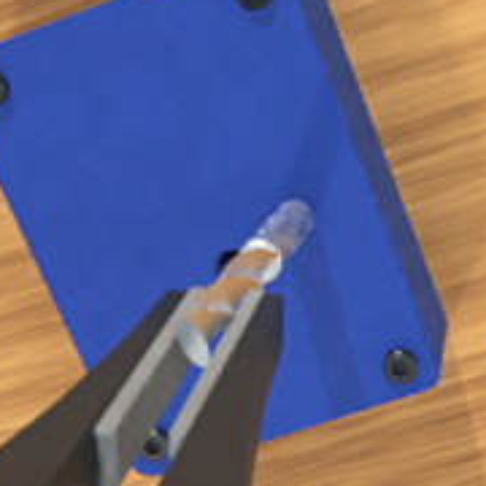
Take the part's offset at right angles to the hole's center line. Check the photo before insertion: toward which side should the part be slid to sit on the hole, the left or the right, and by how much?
The left, 9.6 mm
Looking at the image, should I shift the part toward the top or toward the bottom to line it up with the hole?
Shift it toward the bottom of the image.
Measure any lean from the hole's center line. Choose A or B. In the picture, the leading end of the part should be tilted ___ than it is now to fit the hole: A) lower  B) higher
B
